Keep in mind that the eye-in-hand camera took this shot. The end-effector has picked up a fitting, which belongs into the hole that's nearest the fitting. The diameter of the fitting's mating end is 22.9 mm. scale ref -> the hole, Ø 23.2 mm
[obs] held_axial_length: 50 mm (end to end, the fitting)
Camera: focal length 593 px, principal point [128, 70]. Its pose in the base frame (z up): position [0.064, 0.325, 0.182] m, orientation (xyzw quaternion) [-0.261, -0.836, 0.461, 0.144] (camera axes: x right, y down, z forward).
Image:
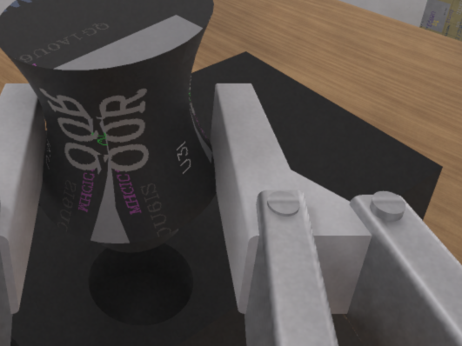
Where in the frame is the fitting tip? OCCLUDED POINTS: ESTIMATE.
[134, 213]
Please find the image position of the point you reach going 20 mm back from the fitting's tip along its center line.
[123, 142]
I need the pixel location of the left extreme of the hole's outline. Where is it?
[88, 277]
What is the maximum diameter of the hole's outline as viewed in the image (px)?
105 px
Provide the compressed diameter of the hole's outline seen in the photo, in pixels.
87 px
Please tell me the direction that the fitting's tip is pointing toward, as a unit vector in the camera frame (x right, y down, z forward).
[0.12, 0.84, 0.53]
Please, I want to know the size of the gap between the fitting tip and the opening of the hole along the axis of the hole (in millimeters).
12.6 mm
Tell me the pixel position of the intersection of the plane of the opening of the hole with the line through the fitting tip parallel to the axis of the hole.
[134, 252]
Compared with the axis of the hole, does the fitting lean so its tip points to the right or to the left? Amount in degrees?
Right, 7°
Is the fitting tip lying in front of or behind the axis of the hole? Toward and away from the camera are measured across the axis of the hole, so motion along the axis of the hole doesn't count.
Behind
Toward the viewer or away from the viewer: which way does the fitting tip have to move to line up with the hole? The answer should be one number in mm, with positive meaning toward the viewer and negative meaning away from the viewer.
+7.2
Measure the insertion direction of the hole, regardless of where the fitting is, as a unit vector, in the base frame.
[0.00, 0.00, -1.00]
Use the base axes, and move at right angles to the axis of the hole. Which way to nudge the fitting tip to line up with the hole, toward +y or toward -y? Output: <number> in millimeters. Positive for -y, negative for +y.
-6.7
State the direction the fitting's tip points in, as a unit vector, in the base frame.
[-0.09, 0.07, -0.99]
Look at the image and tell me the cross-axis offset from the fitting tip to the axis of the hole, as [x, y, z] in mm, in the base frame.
[3.1, 6.7, 0.0]
